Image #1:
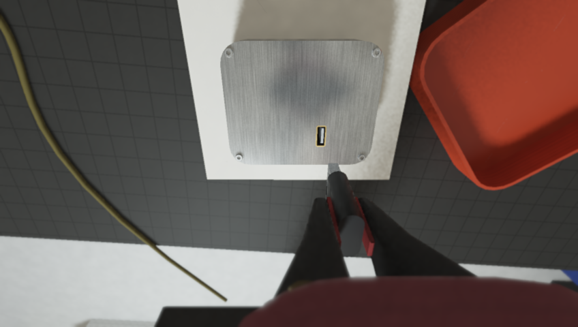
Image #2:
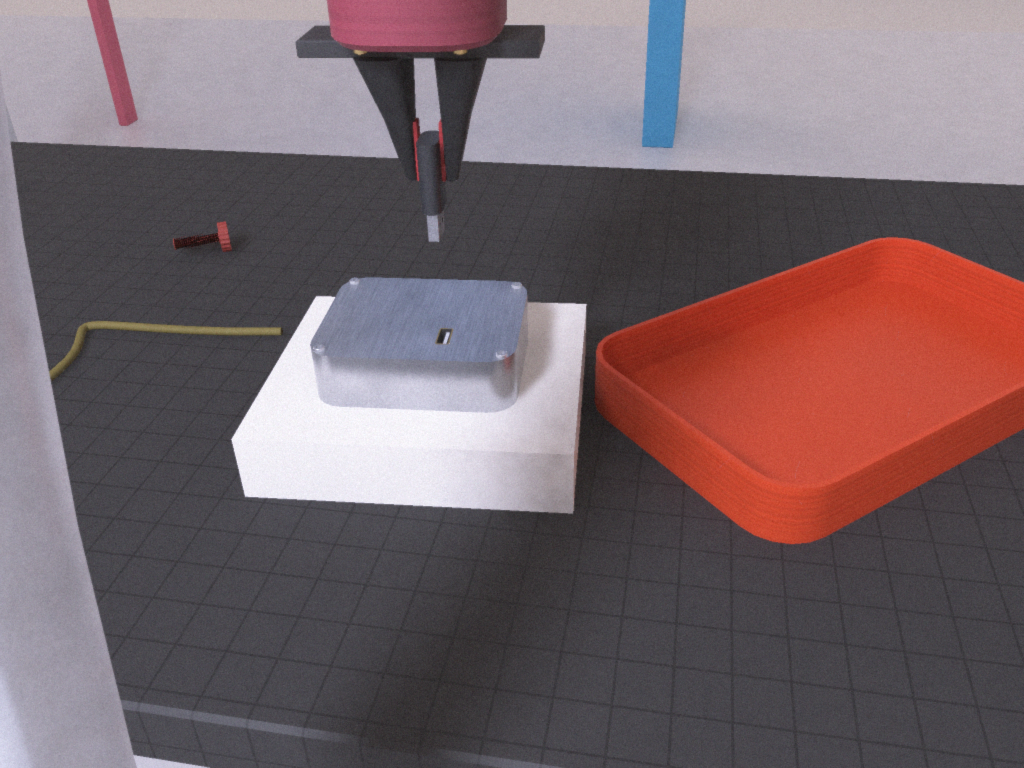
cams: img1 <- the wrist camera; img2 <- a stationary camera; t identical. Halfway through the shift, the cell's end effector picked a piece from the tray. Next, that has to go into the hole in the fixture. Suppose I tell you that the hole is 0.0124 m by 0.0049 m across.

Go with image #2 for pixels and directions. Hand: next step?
It's lined up and straight, so slide it straight in.
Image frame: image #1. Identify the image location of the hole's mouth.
[320, 136]
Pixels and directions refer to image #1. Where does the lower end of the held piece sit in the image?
[332, 174]
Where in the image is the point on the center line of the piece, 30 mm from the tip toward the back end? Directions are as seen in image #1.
[344, 217]
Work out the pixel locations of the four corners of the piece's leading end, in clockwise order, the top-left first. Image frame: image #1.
[327, 162], [338, 162], [335, 185], [326, 185]
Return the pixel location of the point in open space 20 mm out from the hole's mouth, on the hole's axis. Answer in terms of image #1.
[324, 150]
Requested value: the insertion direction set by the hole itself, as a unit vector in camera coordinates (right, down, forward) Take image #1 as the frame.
[0.00, -0.46, 0.89]
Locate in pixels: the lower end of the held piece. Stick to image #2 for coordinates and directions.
[436, 235]
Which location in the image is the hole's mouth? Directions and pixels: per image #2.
[444, 336]
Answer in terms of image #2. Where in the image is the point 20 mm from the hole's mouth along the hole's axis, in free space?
[441, 294]
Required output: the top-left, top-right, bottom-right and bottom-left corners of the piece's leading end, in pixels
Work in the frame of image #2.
[433, 229], [444, 229], [439, 242], [428, 241]
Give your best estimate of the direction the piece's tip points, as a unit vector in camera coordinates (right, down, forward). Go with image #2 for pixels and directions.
[0.03, 0.83, 0.55]
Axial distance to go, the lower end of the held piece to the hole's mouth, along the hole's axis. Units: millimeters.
47 mm
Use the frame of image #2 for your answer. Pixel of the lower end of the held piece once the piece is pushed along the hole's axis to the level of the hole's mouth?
[444, 336]
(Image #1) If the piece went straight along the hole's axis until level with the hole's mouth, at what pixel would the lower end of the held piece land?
[321, 136]
